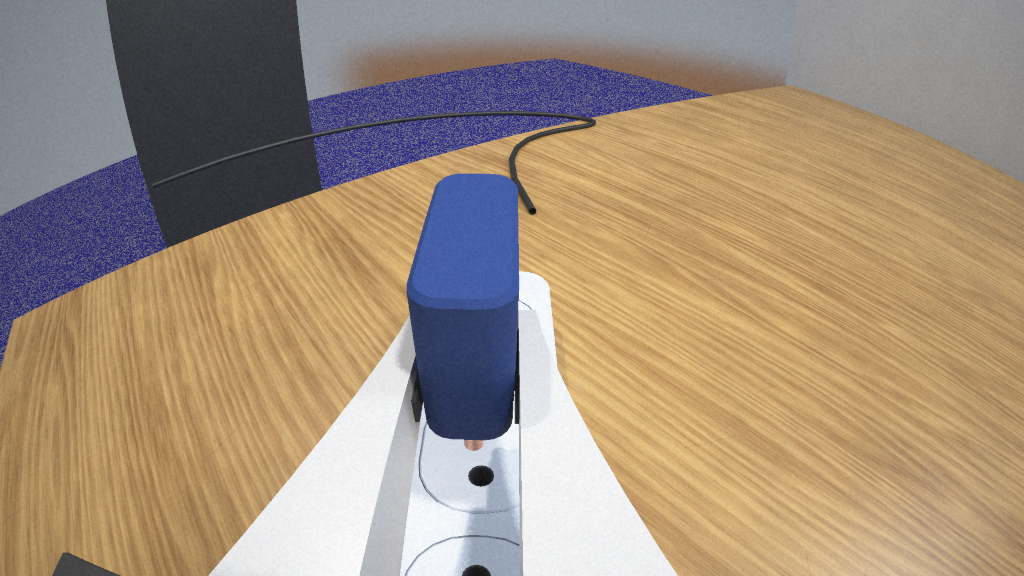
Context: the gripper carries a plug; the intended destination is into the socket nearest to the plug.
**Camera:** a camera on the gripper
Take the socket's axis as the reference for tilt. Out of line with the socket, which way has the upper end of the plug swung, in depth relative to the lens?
Toward the lens
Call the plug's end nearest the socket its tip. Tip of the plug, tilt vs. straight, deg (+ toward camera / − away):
-3°
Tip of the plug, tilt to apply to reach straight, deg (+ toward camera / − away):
3°
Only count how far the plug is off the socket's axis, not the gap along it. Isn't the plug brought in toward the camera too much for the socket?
Yes
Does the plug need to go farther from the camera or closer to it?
Farther from the camera, by 2.8 mm.
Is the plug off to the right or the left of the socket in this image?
The left
